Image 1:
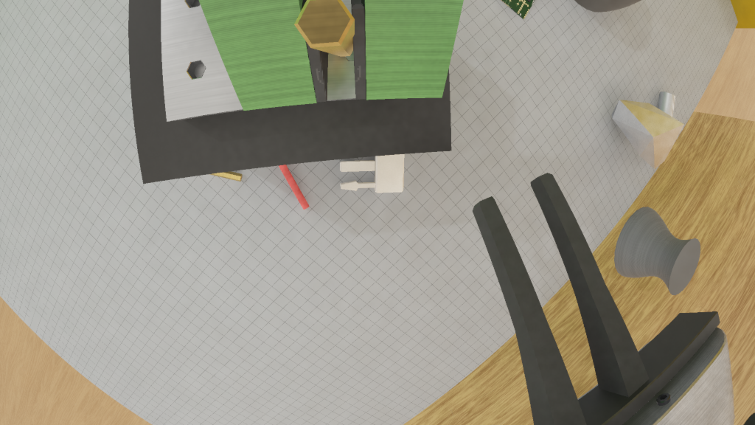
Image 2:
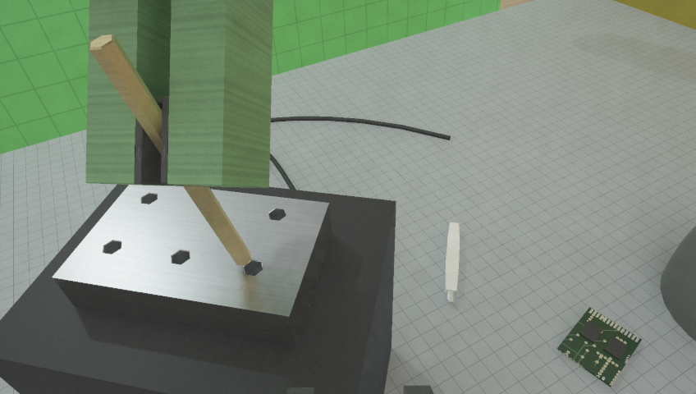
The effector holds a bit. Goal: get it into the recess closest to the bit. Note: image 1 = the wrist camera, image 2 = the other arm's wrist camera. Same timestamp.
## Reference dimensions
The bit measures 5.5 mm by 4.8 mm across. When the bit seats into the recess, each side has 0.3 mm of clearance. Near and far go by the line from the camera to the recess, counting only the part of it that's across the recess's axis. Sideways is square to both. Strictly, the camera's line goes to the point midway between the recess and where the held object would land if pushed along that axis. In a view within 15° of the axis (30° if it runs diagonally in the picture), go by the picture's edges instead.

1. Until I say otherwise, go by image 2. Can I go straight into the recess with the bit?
No. Swing the bit's rear end 10 deg right and 2 deg to the far side, pivoting on its leading end. Move the bit 1.9 mm right and 2.0 mm to the near side. Then push it straight in.
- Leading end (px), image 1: (345, 48)
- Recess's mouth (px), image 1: (353, 51)
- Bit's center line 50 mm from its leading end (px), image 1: (337, 38)
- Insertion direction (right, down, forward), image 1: [-0.18, -0.29, 0.94]
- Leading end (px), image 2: (244, 259)
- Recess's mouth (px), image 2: (253, 267)
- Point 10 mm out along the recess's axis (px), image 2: (246, 246)
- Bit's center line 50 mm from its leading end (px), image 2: (166, 140)
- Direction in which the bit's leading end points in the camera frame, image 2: [0.19, 0.65, 0.74]
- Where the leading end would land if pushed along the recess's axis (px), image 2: (245, 264)
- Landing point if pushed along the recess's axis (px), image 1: (344, 50)
